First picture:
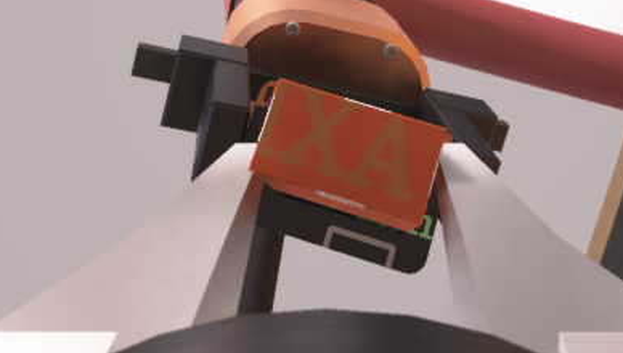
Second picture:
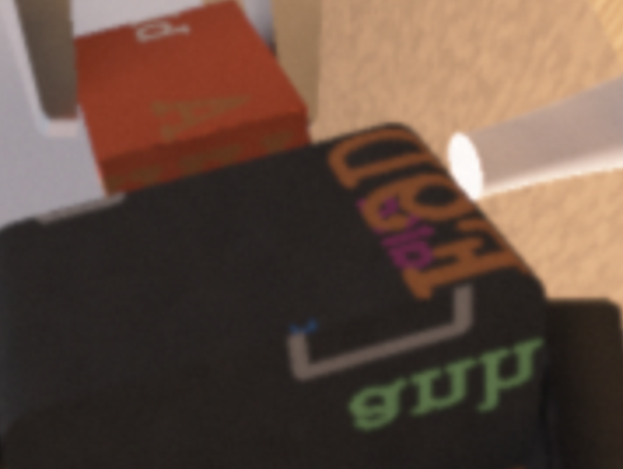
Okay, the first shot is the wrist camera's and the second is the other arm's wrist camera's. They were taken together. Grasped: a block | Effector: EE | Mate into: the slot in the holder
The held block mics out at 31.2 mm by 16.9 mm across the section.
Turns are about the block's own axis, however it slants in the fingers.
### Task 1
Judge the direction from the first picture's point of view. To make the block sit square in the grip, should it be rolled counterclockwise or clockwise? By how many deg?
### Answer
Counterclockwise, 17.1°
